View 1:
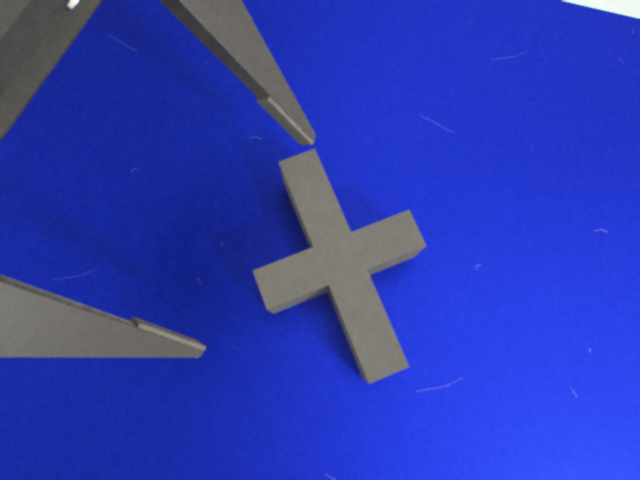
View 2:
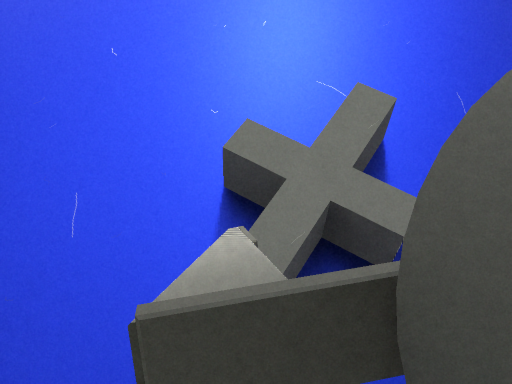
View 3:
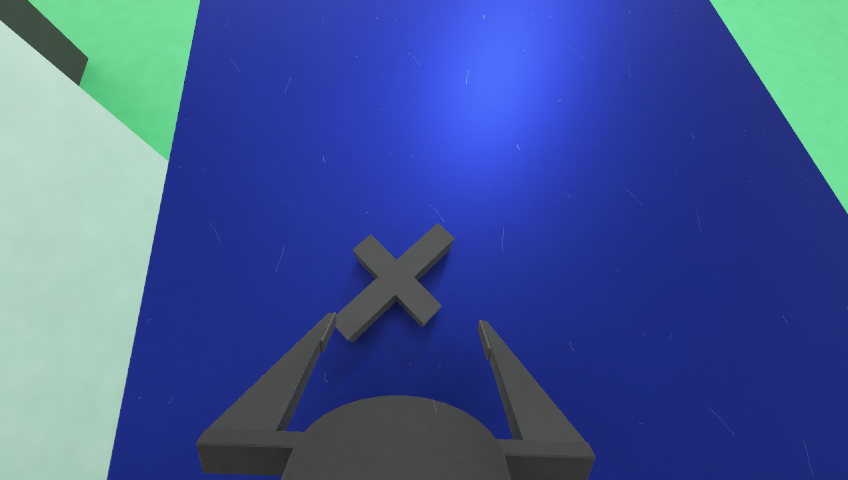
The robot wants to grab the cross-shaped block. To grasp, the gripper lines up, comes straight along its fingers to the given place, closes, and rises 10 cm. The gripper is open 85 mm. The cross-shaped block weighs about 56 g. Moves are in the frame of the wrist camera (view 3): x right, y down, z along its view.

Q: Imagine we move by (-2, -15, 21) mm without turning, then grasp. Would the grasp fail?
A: Yes

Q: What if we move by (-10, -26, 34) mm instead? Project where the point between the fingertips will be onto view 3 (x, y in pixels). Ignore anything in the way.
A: (395, 271)

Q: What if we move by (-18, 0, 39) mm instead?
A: (385, 307)

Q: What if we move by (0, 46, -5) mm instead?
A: (407, 403)

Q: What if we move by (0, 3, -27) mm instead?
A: (405, 340)

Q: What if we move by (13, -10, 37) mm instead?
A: (428, 293)

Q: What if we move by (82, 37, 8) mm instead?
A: (540, 377)
